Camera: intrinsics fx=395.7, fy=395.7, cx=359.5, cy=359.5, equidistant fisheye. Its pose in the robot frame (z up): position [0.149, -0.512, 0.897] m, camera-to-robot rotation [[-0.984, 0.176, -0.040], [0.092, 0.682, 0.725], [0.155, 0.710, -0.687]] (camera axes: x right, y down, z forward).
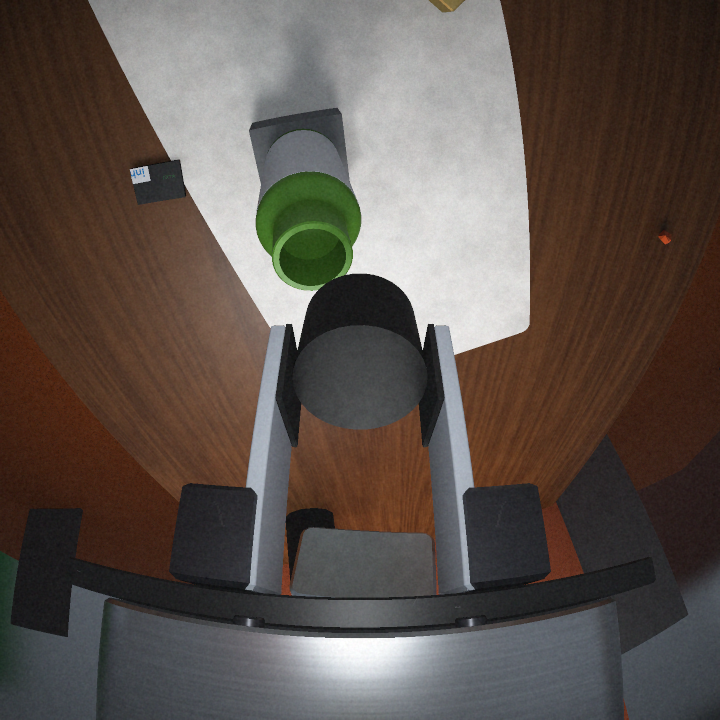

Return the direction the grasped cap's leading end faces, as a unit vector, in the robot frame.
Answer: [-0.14, 0.18, -0.97]
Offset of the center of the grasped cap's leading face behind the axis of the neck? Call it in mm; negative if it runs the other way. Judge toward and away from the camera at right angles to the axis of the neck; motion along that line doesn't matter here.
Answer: 9.1
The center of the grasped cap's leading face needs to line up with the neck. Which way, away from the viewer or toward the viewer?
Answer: Toward
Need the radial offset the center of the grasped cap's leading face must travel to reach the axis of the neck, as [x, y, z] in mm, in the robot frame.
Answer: [10.3, -9.0, 0.0]
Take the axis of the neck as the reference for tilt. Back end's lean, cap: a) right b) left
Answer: b
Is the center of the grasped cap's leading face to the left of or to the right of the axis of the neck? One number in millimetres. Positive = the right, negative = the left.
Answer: 10.2
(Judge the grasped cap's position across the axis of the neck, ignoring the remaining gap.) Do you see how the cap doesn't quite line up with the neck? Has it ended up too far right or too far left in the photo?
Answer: It's ended up too far right.
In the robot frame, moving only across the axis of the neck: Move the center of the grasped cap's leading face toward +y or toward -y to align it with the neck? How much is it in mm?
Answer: -y, 9.0 mm
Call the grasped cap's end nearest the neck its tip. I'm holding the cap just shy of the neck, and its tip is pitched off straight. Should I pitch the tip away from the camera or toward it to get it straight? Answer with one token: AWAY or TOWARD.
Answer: TOWARD
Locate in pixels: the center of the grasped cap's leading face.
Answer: (359, 322)
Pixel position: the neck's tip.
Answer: (312, 258)
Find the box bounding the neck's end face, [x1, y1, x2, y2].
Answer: [273, 223, 351, 290]
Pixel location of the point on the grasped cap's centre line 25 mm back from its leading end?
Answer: (359, 380)
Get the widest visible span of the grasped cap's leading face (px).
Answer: 109 px
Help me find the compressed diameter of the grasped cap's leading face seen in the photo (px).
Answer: 93 px
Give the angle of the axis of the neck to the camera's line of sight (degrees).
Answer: 31 deg
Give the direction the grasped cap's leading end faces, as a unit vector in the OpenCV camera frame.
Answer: [0.00, -0.60, 0.80]
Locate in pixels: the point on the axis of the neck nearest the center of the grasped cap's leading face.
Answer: (318, 304)
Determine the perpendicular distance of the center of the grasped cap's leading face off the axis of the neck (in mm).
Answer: 13.7 mm
